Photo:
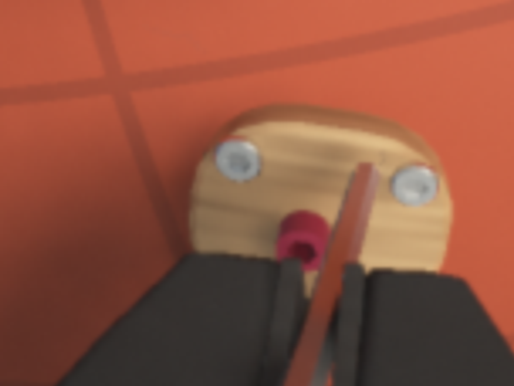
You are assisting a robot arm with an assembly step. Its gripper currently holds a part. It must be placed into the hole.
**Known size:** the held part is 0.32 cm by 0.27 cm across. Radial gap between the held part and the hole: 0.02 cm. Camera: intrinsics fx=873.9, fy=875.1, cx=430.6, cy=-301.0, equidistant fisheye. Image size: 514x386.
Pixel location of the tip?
(366, 172)

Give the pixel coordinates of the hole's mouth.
(302, 252)

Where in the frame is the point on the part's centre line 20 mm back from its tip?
(342, 253)

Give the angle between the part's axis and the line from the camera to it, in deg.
23

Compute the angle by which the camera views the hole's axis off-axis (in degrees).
36

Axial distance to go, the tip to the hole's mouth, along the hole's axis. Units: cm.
0.18 cm

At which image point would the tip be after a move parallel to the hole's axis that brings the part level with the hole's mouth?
(366, 165)

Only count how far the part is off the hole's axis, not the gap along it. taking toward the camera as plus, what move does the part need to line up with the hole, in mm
-13.2 mm

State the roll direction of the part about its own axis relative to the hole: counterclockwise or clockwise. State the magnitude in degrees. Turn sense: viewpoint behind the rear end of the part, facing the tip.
Hard to tell from this view: probably between 2° counterclockwise and 40° counterclockwise. A closer look or another angle would help.

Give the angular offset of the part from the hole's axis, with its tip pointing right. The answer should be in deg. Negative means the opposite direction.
6

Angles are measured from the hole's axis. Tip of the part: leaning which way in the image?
Right

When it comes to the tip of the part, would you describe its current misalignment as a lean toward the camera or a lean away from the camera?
Away

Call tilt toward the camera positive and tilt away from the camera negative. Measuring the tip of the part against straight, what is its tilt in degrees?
-8°
